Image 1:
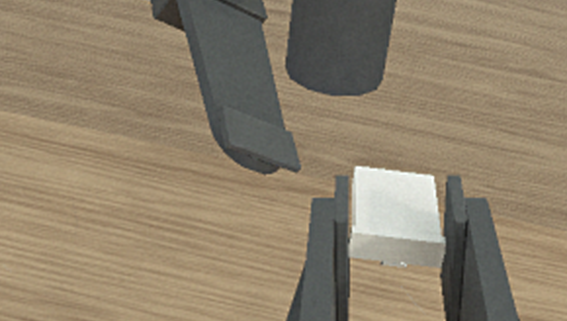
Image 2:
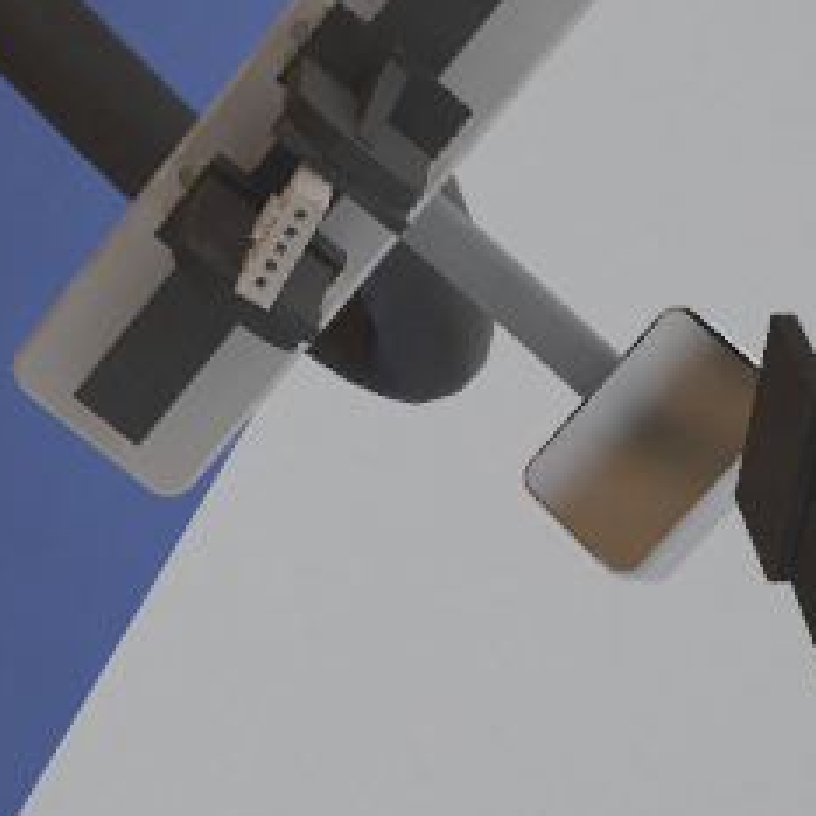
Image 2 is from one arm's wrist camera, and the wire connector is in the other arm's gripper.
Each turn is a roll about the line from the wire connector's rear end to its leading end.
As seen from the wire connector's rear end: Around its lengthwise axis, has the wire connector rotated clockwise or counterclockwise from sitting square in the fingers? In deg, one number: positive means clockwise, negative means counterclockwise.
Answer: 9

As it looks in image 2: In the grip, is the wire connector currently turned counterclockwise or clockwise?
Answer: Counterclockwise

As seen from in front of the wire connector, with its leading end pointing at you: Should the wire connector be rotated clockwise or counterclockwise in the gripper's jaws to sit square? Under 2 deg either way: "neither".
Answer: Clockwise
